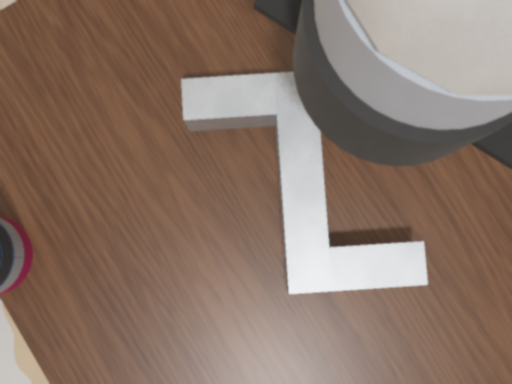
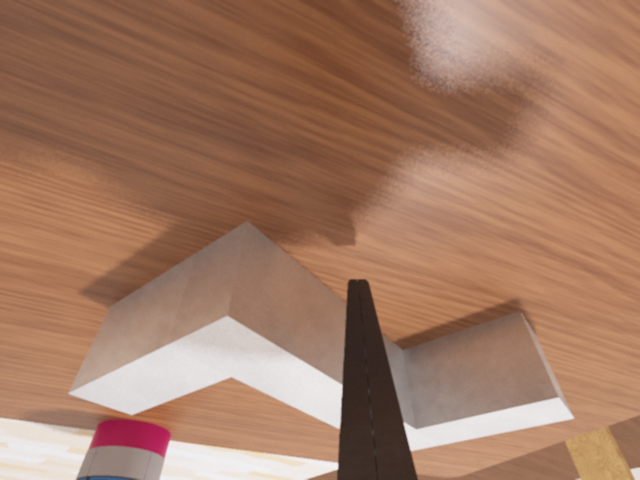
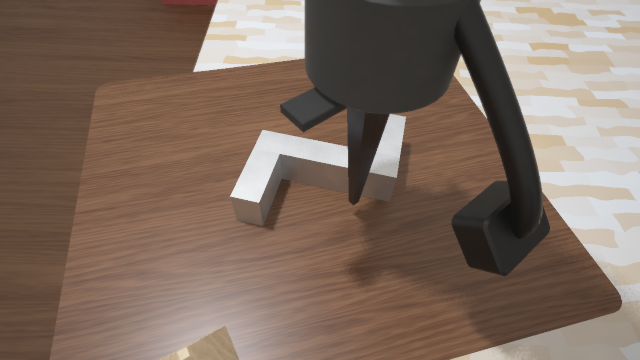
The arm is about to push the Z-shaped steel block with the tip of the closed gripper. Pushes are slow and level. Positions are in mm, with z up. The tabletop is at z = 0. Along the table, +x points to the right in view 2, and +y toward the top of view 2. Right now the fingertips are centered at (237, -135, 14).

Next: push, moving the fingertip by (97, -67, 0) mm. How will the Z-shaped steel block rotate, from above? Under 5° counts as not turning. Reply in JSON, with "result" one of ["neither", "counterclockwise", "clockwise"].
{"result": "clockwise"}
